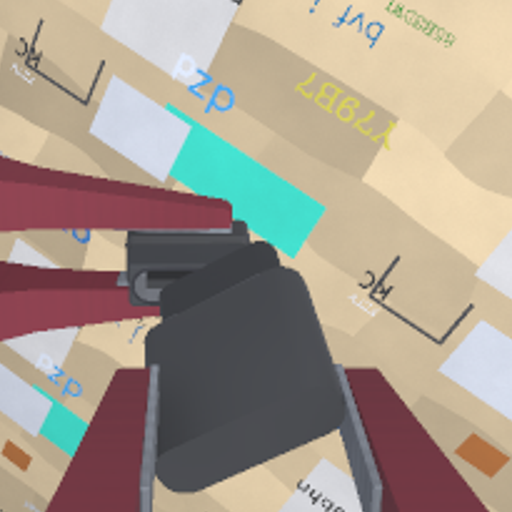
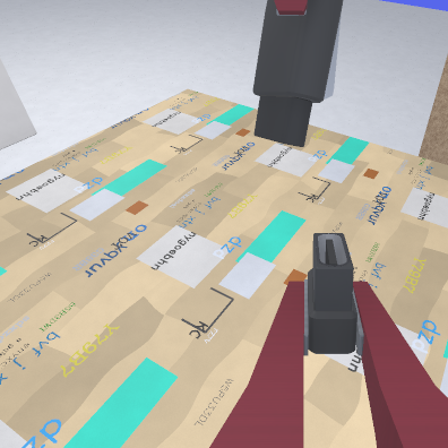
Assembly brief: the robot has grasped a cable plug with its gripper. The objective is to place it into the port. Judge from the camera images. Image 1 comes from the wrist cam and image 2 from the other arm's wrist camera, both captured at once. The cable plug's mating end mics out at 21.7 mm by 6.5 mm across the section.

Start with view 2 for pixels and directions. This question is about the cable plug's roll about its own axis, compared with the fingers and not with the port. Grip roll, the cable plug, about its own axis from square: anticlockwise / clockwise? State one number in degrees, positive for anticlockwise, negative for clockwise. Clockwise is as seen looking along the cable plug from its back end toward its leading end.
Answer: +29

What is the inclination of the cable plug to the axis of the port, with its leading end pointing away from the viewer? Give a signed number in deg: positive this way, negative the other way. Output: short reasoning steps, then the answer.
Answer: If it were straight, the cable plug would be seen about 84° from end-on
It's seen about 88° from end-on
Its back end leans 88 - 84 = 4° away from the viewer, so its leading end points toward the viewer
So: -4

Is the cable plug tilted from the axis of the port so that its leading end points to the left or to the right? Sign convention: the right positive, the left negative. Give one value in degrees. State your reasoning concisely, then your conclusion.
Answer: Leading end at [277, 141]
20 mm back along its center line: [291, 59]
If it were straight, that would be at [275, 56]
The difference has a component of 15.5 px to the right
At about 4.12 px/mm, that's 15.5 / 4.12 = 3.8 mm
Its back end leans asin(3.8 / 20) = 11° that way, so its leading end points to the left
So: -11

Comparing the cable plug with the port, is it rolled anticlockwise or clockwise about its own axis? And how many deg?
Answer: anticlockwise, 29 degrees

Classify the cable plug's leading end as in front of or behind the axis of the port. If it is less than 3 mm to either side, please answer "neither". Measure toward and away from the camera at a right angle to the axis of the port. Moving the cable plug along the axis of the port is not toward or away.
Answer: behind

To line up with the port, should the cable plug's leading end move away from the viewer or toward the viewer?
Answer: toward
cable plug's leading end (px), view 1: [217, 276]
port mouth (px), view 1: [187, 286]
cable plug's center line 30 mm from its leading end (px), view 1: [241, 402]
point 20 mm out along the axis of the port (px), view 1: [187, 332]
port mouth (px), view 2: [331, 247]
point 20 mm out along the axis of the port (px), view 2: [333, 173]
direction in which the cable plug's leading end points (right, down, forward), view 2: [-0.20, 0.96, 0.22]
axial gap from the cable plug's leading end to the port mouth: 27.4 mm
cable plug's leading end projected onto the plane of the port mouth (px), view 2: [278, 240]
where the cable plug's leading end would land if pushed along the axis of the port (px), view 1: [213, 220]

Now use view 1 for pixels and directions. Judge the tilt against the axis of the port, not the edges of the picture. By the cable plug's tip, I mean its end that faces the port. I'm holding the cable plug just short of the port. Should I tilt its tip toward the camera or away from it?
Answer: Away from the camera.

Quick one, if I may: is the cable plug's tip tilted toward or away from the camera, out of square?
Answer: Toward

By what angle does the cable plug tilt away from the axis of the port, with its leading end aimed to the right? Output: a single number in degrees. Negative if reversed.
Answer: -4

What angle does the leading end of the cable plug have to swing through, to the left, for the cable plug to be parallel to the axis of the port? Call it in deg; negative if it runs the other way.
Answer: -4
